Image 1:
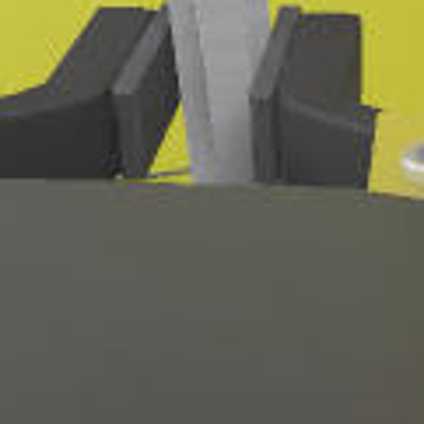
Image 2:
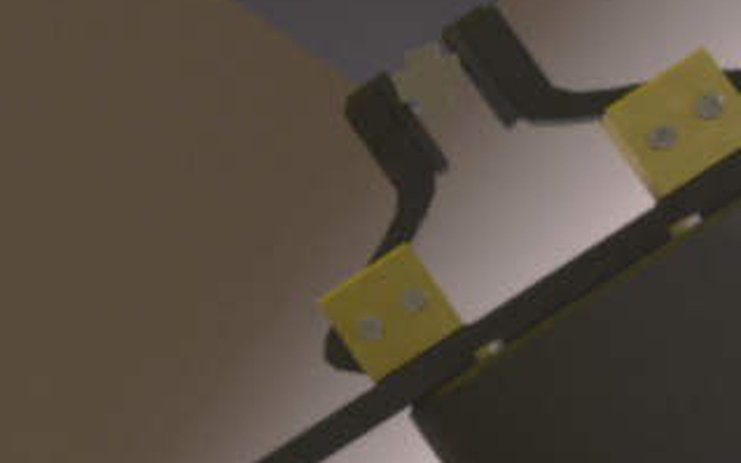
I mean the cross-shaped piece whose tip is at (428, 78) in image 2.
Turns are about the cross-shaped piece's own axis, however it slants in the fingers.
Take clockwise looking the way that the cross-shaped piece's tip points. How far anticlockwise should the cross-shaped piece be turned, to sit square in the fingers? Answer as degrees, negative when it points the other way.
-17
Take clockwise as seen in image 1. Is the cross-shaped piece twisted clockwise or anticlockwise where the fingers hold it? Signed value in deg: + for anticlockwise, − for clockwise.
17
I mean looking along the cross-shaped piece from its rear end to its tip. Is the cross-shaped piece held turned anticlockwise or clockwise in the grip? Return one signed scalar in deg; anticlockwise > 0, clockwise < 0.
17
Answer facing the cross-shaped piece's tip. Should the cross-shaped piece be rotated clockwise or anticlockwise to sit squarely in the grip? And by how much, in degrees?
17° anticlockwise
